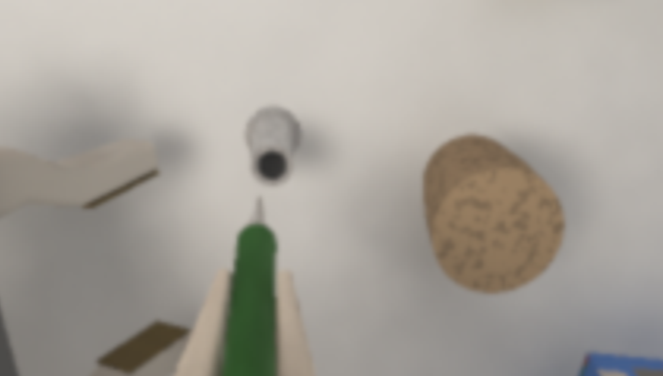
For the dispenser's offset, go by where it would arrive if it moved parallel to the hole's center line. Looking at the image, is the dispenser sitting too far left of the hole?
Yes

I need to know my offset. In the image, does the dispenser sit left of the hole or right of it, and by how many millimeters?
Left of it, 2.5 mm

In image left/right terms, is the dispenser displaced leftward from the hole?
Yes

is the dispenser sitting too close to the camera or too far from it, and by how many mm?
too far from the camera, 2.4 mm

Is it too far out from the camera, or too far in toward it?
Too far out from the camera, 2.4 mm.
